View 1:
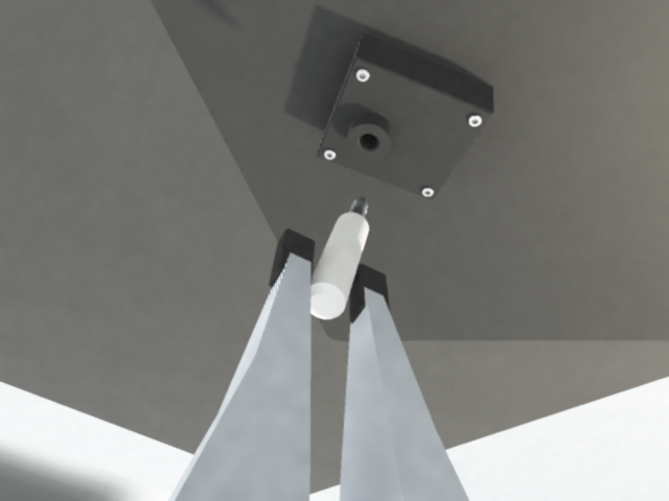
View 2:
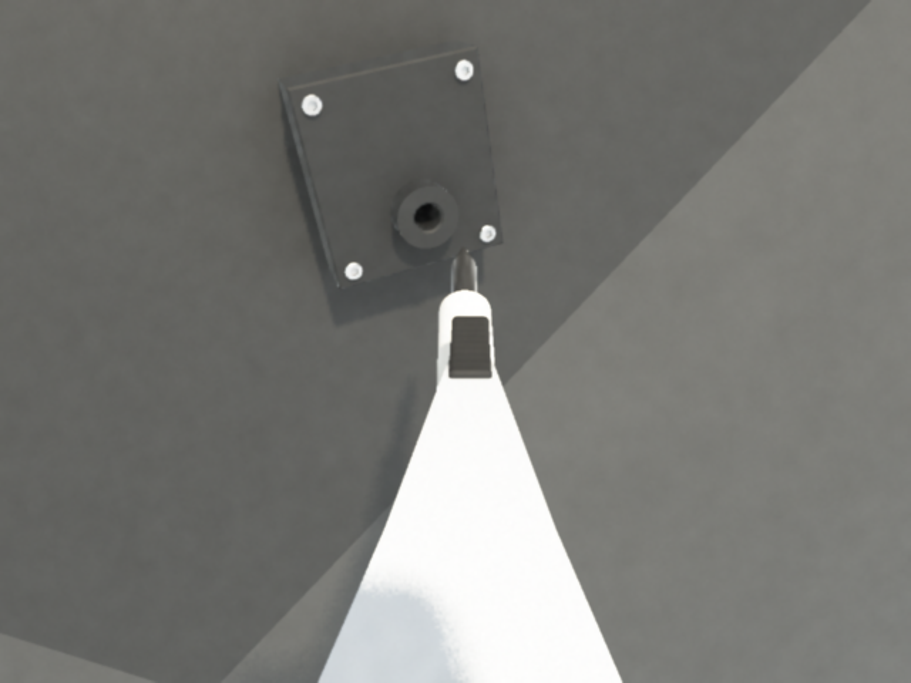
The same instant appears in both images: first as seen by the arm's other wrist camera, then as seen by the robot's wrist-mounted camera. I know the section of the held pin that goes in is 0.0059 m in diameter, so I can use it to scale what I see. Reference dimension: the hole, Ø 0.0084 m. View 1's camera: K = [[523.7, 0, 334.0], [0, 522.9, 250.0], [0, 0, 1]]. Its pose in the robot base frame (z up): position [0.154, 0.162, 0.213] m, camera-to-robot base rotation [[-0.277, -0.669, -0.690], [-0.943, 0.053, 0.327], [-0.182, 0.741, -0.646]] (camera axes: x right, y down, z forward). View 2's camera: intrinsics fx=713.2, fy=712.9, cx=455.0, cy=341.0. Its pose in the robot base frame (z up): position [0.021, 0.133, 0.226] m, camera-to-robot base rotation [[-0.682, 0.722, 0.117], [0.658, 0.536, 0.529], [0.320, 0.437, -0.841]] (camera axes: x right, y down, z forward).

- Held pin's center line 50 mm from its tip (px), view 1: (341, 257)
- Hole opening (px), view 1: (368, 142)
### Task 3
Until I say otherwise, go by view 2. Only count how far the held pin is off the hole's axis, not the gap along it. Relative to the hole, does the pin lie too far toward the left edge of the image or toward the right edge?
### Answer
It lies too far toward the left edge.
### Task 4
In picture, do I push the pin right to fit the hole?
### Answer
Yes
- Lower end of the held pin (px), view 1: (363, 197)
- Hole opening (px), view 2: (428, 217)
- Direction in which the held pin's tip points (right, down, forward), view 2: [0.00, -0.61, 0.79]
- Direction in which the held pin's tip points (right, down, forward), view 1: [0.18, -0.45, 0.87]
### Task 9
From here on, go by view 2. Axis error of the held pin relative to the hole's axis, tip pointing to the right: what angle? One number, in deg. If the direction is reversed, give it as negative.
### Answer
18
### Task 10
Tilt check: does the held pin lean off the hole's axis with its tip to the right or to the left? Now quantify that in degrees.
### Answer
Right, 18°
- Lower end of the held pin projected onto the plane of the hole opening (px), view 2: (424, 209)
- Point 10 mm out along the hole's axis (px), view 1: (365, 156)
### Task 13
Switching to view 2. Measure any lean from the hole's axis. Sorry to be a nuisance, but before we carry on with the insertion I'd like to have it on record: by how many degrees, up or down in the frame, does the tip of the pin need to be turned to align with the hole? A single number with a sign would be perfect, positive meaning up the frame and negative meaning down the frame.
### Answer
-10°
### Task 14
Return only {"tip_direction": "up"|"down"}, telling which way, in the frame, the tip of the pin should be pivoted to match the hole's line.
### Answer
{"tip_direction": "down"}
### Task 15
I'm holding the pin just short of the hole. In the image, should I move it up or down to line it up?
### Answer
down
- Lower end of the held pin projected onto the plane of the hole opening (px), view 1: (375, 143)
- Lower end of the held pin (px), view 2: (463, 248)
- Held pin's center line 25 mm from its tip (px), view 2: (464, 304)
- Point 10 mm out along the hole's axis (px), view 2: (438, 228)
